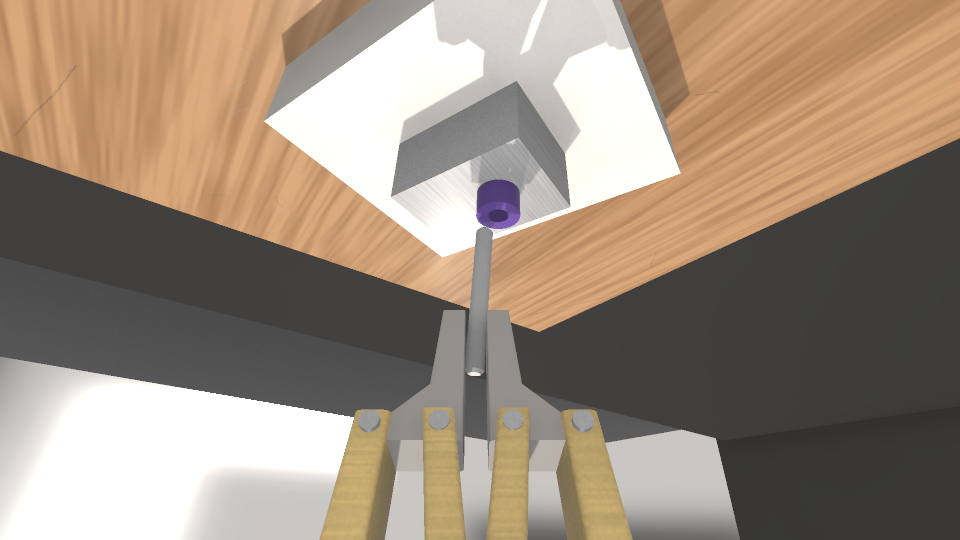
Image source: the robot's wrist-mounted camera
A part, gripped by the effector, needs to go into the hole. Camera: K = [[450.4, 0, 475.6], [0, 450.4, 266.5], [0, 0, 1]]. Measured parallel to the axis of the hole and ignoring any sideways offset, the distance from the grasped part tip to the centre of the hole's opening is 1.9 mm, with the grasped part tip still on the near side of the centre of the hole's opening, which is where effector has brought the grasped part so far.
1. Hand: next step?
Tilt the part's rear end 2 degrees right, pivoting on its tip. Move the part 4.2 mm right and 5.1 mm to the near side. Then push it straight in.
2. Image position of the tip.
[484, 230]
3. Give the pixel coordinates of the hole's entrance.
[498, 215]
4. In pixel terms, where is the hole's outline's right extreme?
[508, 216]
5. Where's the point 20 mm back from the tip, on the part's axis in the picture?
[480, 284]
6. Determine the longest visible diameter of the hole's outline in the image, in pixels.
21 px
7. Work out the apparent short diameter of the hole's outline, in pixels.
13 px
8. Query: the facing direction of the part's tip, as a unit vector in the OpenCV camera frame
[0.07, -0.85, 0.51]
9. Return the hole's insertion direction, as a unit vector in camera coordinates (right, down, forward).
[0.03, -0.85, 0.52]
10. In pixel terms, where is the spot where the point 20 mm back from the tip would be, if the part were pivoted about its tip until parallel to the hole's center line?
[483, 284]
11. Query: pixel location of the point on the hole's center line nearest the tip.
[498, 220]
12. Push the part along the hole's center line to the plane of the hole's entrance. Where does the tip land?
[484, 225]
